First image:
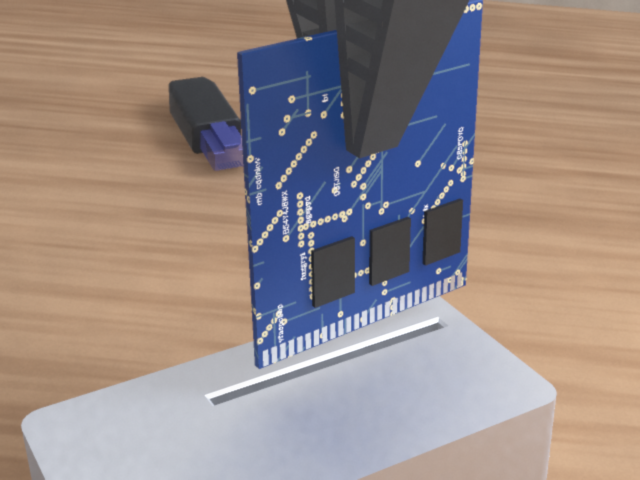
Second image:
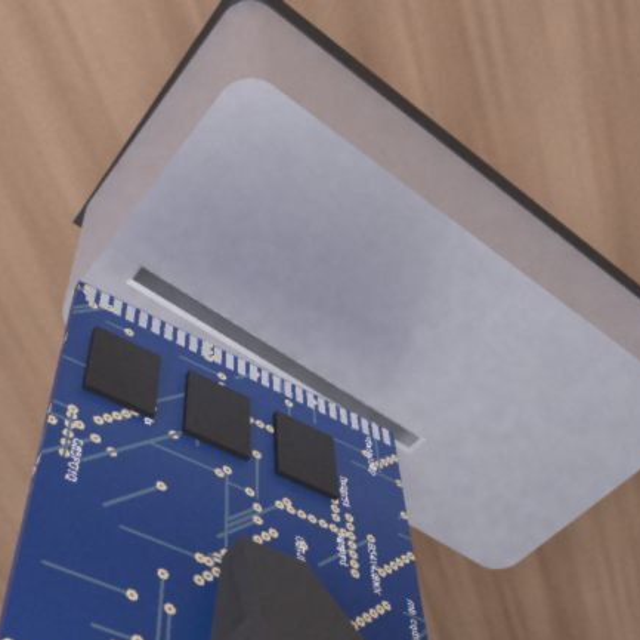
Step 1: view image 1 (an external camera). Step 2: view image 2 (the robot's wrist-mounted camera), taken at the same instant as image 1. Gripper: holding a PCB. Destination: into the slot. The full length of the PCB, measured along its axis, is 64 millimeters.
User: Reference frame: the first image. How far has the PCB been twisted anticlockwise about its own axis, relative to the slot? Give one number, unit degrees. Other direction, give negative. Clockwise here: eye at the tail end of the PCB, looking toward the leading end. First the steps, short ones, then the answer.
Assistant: Across its leading end, its midline runs from [260, 366] to [461, 285]
Matched to the slot, that would run from [253, 360] to [468, 290]
So it's rolled about 6° anticlockwise
=> 6
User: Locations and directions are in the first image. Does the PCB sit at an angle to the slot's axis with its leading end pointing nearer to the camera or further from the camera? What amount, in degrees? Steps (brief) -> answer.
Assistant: If it were straight, the PCB would be seen about 57° from end-on
It's seen about 57° from end-on
Its tail end leans 57 - 57 = 0°
=> 0°
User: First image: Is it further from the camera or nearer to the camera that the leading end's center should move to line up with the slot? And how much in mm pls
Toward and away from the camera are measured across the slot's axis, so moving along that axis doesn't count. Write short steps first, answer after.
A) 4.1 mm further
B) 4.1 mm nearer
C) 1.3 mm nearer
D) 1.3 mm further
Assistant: The first image: leading end at [366, 323], slot at [332, 359]
The second image: leading end at [243, 364], slot at [285, 366]
Let g be the gap along the axis, d the offset away from the first image's camera, and s the offset to the right in the first image
s ≈ 7.1 mm
In the first image it looks 7.2 mm out along the axis: 0.82 g + 0.58 d - 0.01 s = 7.2
In the second image it looks -6.2 mm across the axis (right is positive): -0.94 d - 0.33 s = -6.2
Solving: g = 6.0 mm, d = 4.1 mm
=> B
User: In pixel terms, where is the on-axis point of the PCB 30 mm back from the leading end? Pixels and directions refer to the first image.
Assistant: [367, 194]
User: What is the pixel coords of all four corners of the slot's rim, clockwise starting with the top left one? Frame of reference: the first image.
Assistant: [208, 396], [437, 319], [444, 325], [214, 403]
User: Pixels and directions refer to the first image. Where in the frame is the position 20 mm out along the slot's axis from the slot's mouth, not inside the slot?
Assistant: [331, 276]
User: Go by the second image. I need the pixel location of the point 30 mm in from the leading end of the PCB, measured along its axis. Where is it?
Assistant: [243, 505]
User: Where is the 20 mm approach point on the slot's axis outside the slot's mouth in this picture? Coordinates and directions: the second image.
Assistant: [289, 451]
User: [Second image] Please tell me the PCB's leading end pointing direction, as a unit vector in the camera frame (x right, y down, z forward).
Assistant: [-0.03, -0.65, 0.76]
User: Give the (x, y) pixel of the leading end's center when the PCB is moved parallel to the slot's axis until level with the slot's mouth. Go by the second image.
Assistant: [243, 340]
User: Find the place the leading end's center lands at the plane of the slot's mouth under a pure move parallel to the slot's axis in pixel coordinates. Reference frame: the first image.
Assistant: [366, 347]
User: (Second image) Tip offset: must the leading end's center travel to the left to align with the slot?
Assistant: no
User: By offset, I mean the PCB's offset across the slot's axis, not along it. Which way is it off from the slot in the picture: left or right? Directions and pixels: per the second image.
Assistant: Left
